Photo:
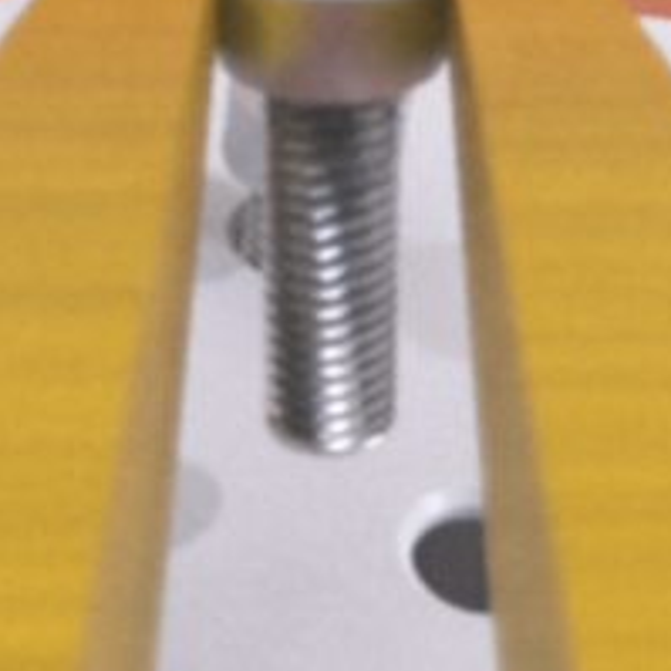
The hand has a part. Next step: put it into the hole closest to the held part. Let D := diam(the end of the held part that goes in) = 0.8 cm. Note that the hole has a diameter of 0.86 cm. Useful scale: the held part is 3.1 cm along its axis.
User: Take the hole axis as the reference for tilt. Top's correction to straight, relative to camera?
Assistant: 8.4° toward the camera.

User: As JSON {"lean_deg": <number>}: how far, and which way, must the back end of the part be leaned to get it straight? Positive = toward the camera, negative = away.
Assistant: {"lean_deg": 8.4}

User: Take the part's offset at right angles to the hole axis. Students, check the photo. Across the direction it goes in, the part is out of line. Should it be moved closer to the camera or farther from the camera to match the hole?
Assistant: Closer

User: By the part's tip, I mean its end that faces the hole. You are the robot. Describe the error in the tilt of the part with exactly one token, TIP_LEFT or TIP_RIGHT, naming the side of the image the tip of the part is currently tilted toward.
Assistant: TIP_RIGHT

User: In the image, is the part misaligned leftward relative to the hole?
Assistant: Yes
